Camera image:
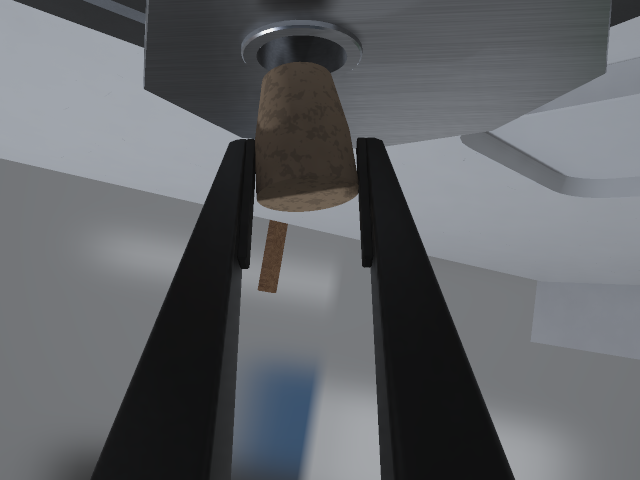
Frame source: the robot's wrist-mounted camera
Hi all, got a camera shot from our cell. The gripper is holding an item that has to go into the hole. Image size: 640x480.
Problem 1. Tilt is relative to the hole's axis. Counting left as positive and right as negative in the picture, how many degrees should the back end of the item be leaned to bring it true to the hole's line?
4.9°

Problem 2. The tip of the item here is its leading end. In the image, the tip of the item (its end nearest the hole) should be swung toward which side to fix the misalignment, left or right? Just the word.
right

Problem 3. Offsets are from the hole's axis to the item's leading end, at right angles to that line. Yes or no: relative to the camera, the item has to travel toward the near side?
No

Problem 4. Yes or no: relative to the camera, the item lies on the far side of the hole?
No

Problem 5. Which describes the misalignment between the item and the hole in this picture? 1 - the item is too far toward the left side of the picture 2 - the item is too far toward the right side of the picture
1

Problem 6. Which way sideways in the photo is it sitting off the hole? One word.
left

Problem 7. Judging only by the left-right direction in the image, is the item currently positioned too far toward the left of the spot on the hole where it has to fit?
Yes

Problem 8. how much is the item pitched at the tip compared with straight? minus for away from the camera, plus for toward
-7.6°

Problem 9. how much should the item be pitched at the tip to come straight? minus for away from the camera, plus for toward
+7.6°
